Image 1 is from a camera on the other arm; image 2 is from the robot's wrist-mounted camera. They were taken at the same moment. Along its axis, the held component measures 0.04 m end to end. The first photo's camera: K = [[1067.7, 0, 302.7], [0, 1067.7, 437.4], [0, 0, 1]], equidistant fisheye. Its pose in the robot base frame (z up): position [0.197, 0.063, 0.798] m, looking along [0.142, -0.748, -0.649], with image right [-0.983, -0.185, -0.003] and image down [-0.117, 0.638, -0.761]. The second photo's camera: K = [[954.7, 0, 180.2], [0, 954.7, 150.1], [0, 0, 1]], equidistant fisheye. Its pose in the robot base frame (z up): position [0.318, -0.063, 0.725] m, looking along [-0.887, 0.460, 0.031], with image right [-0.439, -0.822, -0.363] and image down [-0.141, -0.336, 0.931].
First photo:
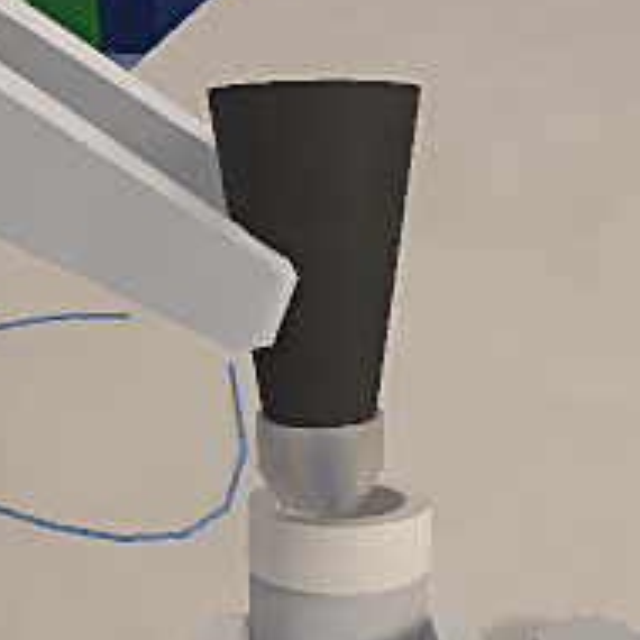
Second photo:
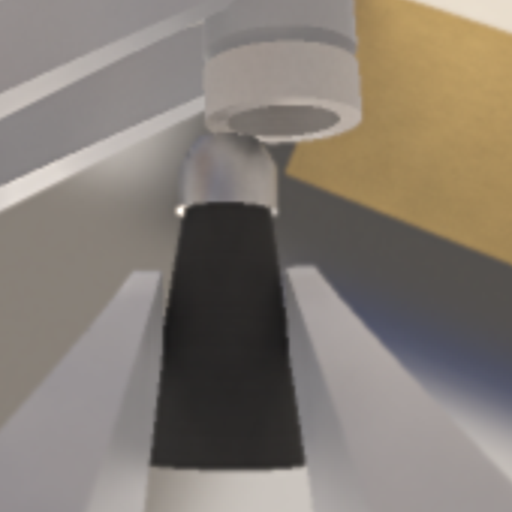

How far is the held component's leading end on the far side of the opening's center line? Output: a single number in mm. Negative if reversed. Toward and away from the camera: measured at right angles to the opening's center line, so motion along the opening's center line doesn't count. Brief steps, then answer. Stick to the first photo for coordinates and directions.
The first photo: tip at (320, 501), opening at (339, 498)
The second photo: tip at (227, 141), opening at (283, 121)
Let g be the gap along the axis, d the offset away from the first photo's camera, and s the offset to the right in the first photo
s ≈ -1.9 mm
In the first photo it looks -0.2 mm out along the axis: 0.96 g + 0.28 d = -0.2
In the second photo it looks -7.0 mm across the axis (right is positive): 0.89 d + 0.46 s = -7.0
Solving: g = 1.8 mm, d = -6.9 mm
=> -6.9
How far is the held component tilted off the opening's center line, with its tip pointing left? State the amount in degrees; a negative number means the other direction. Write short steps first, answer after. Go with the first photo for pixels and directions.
Tip at (320, 501)
30 mm back along its center line: (315, 192)
If it were straight, that would be at (321, 192)
The difference has a component of 6.1 px left
At about 10.72 px/mm, that's 6.1 / 10.72 = 0.6 mm
Its back end leans asin(0.6 / 30) = 1° that way, so its tip points right
=> -1
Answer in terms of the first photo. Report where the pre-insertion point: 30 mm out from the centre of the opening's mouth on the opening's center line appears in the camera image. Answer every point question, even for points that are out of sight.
(341, 210)
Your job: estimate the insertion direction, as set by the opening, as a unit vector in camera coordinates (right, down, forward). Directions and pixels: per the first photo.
[0.00, 0.97, 0.23]
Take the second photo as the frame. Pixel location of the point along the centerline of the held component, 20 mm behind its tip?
(226, 301)
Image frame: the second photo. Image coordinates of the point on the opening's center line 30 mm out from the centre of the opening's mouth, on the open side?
(291, 366)
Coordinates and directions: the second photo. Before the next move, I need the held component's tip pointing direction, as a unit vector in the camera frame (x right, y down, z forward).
[0.02, -0.97, 0.25]
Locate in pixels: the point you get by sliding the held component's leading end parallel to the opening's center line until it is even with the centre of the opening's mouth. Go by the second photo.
(227, 127)
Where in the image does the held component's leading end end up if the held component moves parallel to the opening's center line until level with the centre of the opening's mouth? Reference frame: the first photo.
(320, 518)
